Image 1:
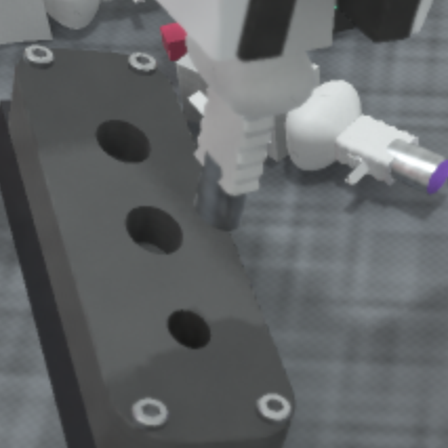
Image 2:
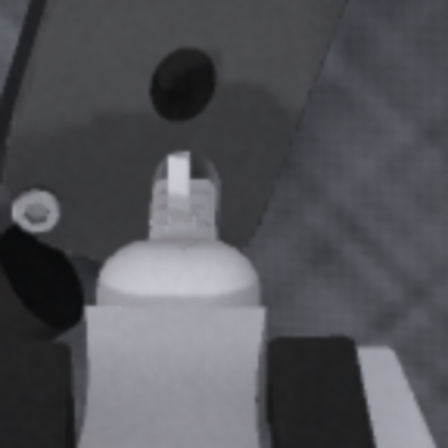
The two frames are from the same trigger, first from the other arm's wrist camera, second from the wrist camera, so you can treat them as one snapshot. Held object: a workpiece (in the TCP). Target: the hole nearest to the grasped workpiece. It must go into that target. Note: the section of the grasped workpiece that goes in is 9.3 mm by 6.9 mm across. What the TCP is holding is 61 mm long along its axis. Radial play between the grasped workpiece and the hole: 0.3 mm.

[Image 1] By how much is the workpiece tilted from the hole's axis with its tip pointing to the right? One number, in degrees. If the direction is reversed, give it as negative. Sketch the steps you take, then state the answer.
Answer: Tip at [217, 213]
20 mm back along its center line: [239, 111]
If it were straight, that would be at [243, 109]
The difference has a component of 3.1 px to the left
At about 6.69 px/mm, that's 3.1 / 6.69 = 0.5 mm
Its tail end leans asin(0.5 / 20) = 1° that way, so its tip points to the right
Answer: 1

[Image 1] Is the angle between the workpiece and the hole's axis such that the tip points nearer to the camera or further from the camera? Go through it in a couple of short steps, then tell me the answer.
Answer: If it were straight, the workpiece would be seen about 54° from end-on
It's seen about 52° from end-on
Its tail end leans 54 - 52 = 2° nearer to the camera, so its tip points further from the camera
Answer: further

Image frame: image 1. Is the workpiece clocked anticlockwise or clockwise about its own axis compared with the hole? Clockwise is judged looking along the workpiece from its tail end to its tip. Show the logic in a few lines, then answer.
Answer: Across its tip, its midline runs from [200, 217] to [234, 209]
Matched to the hole, that would run from [198, 213] to [236, 213]
So it's rolled about 18° anticlockwise
Answer: anticlockwise
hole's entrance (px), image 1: [189, 329]
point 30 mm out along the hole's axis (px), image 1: [223, 191]
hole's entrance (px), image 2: [183, 85]
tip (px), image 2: [186, 186]
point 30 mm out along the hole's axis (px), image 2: [187, 206]
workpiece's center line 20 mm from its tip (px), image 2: [181, 288]
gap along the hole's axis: 25.7 mm
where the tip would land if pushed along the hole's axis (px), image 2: [182, 85]
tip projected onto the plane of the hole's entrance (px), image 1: [188, 329]
